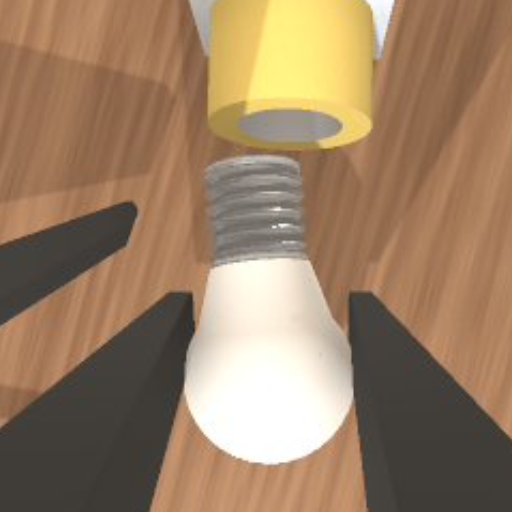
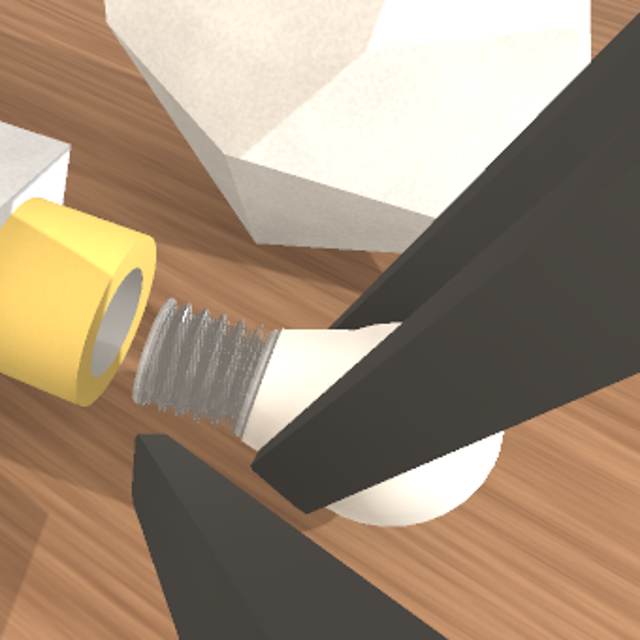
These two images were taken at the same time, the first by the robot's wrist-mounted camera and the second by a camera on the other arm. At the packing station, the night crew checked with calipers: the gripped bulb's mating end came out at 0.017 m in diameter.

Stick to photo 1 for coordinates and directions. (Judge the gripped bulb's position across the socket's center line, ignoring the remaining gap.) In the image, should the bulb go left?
No
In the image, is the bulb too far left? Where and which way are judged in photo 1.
Yes
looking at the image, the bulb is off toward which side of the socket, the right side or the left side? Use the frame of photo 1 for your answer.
the left side
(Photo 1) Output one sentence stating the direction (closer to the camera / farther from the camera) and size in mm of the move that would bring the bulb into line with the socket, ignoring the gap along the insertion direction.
Move it 2.2 mm farther from the camera.
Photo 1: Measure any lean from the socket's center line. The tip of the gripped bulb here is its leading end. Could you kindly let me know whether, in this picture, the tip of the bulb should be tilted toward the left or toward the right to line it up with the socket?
The tip should be tilted toward the right.
